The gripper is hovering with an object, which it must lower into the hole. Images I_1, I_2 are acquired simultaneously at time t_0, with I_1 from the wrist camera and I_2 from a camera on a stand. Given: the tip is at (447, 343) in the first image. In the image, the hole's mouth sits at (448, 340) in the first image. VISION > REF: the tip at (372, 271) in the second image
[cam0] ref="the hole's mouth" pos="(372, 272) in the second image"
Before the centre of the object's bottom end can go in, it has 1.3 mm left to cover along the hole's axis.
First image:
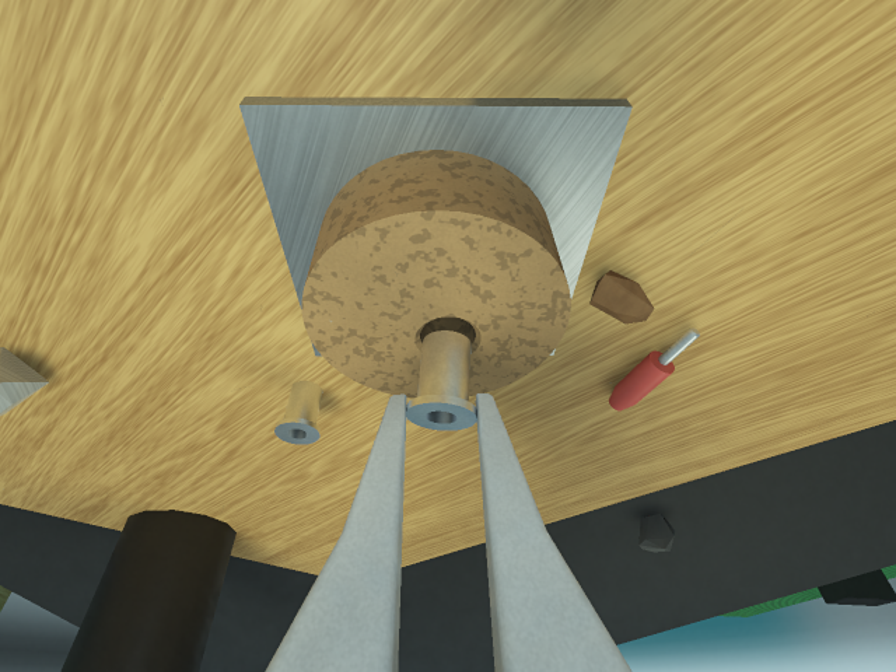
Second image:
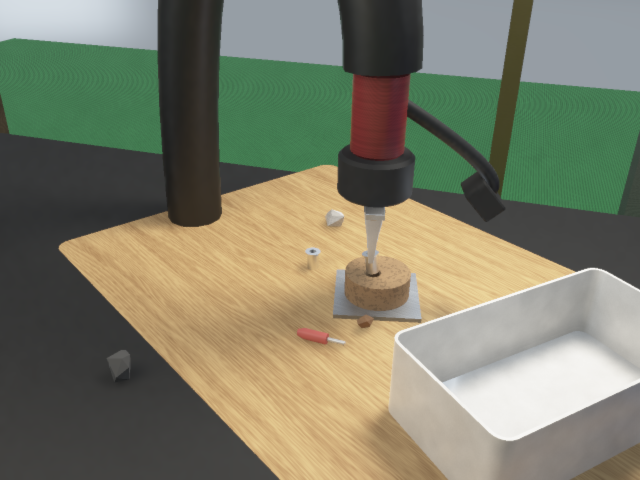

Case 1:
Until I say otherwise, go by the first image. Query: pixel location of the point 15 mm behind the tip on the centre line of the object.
(443, 394)
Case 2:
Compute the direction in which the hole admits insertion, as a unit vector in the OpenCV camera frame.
[-0.01, -0.75, 0.66]
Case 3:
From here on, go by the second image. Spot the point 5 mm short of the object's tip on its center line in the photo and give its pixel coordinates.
(372, 267)
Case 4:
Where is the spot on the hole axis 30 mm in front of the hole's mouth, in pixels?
(374, 247)
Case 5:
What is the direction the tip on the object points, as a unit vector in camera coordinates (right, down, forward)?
[0.14, 0.91, 0.38]
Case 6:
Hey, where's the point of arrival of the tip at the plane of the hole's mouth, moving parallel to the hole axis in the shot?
(372, 272)
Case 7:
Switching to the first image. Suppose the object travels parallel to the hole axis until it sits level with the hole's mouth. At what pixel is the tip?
(446, 340)
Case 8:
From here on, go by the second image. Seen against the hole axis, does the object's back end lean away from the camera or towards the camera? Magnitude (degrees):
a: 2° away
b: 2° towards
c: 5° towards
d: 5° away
d
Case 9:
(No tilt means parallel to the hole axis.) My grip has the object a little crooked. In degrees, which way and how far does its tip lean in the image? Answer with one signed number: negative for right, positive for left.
-10°
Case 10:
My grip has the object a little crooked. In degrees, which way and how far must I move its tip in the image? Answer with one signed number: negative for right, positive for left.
10°
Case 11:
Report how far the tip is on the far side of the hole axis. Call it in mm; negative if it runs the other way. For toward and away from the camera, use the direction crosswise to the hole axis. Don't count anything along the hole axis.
0
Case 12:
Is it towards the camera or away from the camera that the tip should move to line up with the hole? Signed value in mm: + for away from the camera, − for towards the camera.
0
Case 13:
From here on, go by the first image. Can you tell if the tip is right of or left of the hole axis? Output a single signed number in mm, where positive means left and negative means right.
0
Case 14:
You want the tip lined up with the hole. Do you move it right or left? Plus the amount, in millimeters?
0 mm
